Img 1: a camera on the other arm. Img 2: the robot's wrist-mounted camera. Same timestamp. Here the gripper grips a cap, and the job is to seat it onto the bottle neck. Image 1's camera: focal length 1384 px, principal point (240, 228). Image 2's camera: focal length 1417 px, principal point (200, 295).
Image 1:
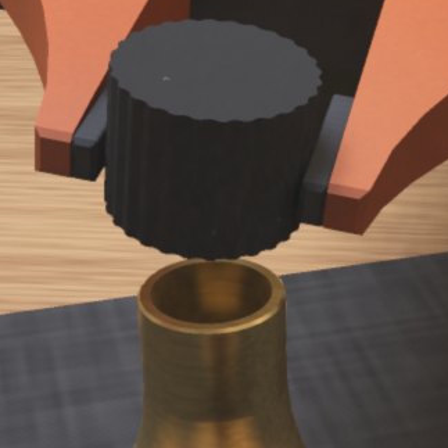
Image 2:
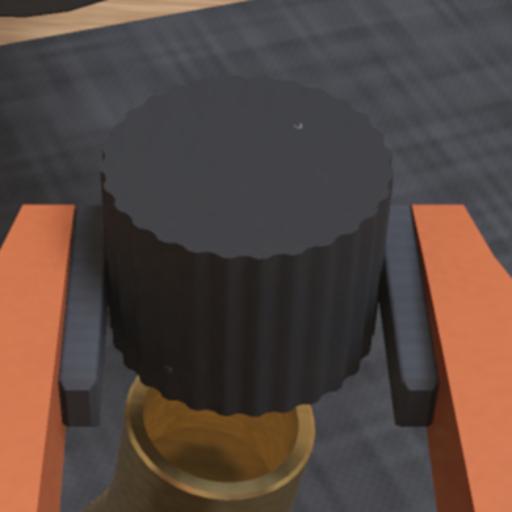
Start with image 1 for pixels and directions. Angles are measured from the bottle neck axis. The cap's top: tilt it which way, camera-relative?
Away from the camera.

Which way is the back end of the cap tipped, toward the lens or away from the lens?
Toward the lens

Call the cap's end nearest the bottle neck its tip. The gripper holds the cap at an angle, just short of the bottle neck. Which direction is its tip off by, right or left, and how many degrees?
Left, 6.3 degrees

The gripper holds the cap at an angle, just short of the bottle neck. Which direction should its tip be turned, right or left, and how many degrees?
Right, 6.3 degrees

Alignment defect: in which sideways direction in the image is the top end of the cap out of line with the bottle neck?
Right

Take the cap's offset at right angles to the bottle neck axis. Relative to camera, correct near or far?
Far

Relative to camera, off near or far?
Near
